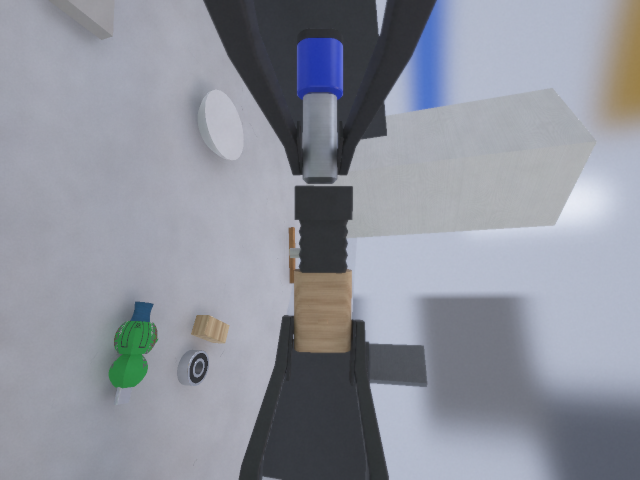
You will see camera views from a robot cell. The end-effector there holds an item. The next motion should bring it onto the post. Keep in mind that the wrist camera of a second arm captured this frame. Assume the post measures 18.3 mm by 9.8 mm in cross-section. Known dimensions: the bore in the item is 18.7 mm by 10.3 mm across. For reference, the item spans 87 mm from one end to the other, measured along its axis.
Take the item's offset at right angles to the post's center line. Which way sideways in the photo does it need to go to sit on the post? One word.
left
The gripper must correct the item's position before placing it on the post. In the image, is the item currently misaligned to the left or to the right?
To the right
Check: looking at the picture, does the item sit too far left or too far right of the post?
Too far right
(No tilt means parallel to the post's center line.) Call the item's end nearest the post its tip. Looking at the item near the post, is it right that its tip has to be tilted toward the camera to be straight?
No
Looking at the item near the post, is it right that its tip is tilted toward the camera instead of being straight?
Yes
